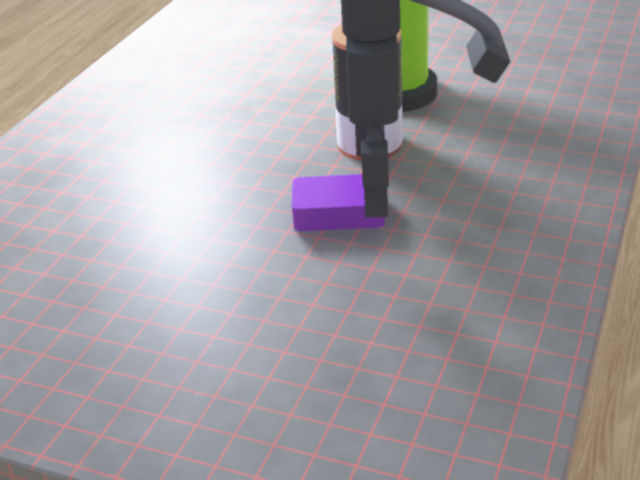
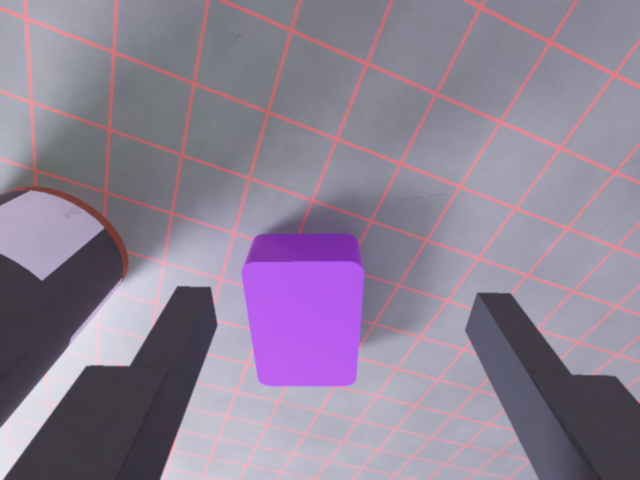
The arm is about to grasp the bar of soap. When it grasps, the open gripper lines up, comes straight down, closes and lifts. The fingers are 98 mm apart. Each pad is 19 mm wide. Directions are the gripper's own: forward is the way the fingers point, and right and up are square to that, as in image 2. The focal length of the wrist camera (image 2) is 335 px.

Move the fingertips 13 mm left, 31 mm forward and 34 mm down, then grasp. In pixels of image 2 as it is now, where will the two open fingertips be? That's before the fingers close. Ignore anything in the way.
(216, 314) and (405, 318)

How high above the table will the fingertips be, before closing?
14 mm

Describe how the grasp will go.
It's held firmly, and lifts cleanly.

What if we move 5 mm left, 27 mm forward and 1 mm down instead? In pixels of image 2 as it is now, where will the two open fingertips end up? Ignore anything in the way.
(221, 265) and (436, 270)

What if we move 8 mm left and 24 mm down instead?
(203, 348) and (435, 353)
